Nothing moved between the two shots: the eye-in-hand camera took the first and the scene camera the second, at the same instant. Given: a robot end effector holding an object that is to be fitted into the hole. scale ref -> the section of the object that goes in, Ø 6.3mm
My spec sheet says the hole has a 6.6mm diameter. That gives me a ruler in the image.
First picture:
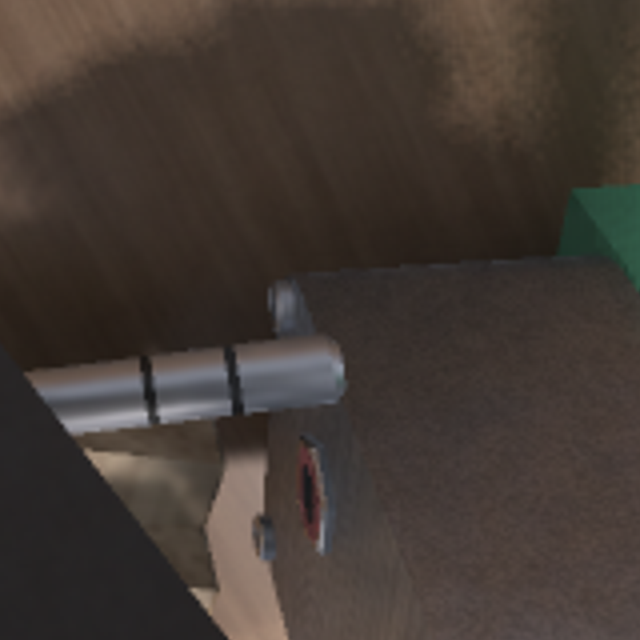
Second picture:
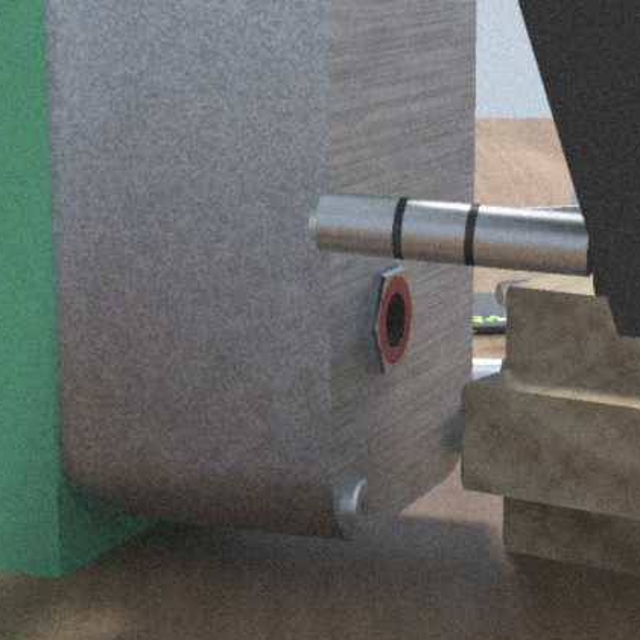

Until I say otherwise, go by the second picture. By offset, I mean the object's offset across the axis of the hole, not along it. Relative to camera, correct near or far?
Far
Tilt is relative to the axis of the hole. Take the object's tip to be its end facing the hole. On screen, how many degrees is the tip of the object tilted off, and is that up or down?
2°, up
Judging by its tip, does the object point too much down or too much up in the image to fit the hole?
up
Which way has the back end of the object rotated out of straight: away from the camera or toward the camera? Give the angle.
Away from the camera, 8°
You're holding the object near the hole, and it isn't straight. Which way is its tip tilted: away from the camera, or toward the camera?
toward
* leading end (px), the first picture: (340,366)
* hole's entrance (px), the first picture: (308,493)
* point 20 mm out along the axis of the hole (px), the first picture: (128,502)
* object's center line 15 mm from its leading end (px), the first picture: (171,387)
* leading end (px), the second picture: (314,220)
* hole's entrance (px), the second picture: (395,320)
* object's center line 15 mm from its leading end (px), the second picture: (455,233)
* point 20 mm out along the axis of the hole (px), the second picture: (556,332)
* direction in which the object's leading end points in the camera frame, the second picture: [-0.97, -0.11, 0.20]
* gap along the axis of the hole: 3.0 mm
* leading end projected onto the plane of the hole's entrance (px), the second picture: (287,218)
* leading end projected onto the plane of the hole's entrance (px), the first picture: (374,364)
